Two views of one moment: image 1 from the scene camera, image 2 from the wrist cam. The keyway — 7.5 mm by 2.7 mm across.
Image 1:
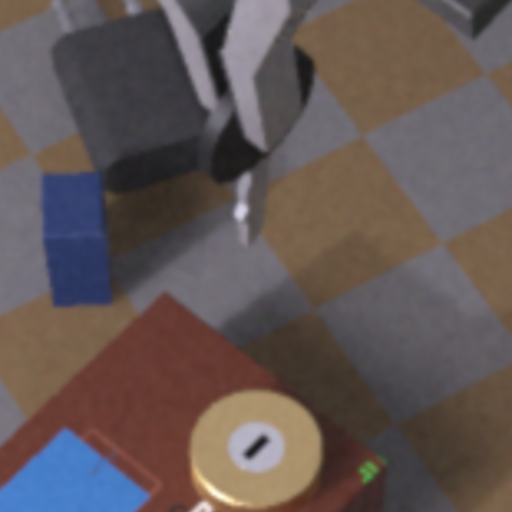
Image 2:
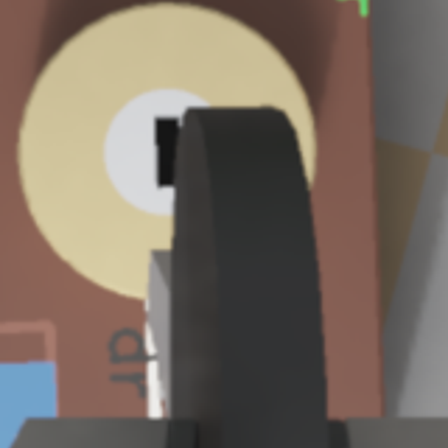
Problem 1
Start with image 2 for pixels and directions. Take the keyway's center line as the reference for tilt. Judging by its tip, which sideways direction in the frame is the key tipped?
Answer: Left

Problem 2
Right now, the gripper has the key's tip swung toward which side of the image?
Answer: Left

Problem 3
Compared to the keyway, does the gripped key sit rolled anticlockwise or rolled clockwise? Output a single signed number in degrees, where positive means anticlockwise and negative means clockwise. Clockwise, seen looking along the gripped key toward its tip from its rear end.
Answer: -2

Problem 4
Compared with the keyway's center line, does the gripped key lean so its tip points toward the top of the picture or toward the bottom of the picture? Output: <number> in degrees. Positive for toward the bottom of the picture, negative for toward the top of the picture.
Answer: 0

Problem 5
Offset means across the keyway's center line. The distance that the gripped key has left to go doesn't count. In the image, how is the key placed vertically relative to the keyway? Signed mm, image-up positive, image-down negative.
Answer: -2.4 mm

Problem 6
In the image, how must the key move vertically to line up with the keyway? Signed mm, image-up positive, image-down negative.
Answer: +2.4 mm
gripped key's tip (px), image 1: (247, 240)
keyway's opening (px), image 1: (256, 447)
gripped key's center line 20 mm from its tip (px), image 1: (251, 185)
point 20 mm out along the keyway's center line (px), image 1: (256, 405)
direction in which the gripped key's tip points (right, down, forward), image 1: [-0.07, 0.37, 0.93]
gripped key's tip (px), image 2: (166, 303)
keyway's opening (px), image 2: (167, 152)
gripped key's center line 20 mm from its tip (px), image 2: (190, 361)
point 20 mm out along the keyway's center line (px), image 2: (167, 167)
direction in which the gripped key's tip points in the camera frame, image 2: [-0.11, 0.00, 0.99]
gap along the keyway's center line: 89.4 mm
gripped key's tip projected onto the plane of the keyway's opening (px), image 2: (167, 174)
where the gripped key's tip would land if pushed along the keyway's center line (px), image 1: (249, 453)

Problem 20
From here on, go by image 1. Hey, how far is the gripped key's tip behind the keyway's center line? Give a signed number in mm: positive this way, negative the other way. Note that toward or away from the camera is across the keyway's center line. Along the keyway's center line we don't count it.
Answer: -1.7
